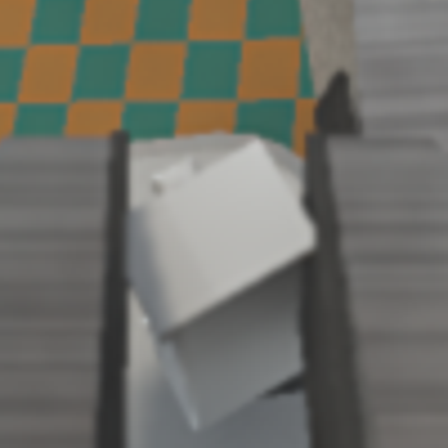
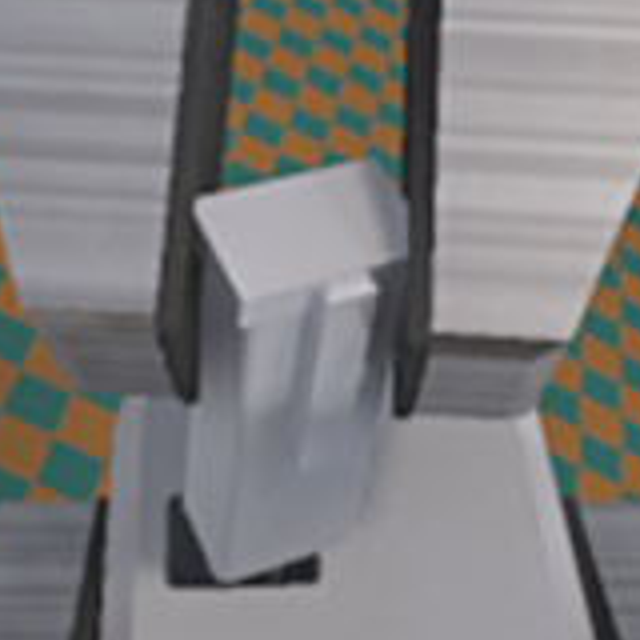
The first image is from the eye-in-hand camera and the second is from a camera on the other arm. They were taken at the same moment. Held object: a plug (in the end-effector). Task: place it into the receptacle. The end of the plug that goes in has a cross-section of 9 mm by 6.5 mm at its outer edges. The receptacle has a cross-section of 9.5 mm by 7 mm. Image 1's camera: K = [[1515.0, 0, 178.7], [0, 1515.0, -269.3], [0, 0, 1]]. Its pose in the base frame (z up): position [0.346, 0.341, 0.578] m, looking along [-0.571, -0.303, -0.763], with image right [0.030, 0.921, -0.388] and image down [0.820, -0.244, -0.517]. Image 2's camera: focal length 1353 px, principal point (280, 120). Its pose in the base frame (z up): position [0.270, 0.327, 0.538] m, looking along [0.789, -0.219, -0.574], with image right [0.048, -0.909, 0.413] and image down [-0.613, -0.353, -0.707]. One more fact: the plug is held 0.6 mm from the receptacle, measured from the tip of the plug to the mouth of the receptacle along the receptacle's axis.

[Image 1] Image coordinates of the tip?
(229, 358)
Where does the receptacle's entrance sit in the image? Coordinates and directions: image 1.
(249, 345)
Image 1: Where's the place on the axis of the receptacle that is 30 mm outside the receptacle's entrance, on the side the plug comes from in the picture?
(280, 215)
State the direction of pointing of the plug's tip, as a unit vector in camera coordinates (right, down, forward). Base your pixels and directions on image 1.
[0.07, 0.60, 0.79]
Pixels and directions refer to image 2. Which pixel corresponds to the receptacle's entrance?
(242, 538)
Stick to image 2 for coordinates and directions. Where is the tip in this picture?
(266, 520)
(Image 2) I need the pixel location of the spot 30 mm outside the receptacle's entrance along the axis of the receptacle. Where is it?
(236, 168)
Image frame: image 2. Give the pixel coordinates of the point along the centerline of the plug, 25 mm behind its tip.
(310, 240)
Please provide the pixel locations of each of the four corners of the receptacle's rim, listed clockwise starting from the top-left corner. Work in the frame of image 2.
(166, 493), (315, 488), (323, 585), (164, 591)
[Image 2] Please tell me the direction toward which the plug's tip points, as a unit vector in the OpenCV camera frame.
[-0.09, 0.76, 0.65]
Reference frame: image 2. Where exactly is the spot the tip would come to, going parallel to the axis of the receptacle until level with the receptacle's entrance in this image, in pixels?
(266, 526)
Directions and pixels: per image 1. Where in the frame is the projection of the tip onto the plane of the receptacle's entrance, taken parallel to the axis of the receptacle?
(229, 360)
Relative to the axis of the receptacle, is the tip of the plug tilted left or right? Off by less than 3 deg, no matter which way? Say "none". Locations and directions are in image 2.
Left
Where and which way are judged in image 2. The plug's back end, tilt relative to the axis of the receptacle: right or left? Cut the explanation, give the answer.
Right
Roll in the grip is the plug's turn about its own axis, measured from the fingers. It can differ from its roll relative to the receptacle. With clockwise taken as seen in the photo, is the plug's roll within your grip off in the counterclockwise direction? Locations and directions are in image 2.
Yes
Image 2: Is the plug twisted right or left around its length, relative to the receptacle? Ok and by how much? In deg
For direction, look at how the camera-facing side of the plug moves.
Right, 21.5 deg
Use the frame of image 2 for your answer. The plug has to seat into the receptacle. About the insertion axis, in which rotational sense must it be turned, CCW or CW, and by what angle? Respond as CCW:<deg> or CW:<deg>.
CW:21.5
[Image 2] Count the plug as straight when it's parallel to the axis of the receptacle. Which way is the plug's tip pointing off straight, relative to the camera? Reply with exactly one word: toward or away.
away
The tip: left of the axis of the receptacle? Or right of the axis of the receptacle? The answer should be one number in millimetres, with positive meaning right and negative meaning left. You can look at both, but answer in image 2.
1.5
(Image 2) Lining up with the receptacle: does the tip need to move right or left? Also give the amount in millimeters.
Left, 1.5 mm
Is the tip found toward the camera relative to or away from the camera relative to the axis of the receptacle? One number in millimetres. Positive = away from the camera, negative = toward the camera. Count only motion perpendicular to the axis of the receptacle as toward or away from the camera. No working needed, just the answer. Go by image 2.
0.9
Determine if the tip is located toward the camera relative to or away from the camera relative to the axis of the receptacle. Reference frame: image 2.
Away
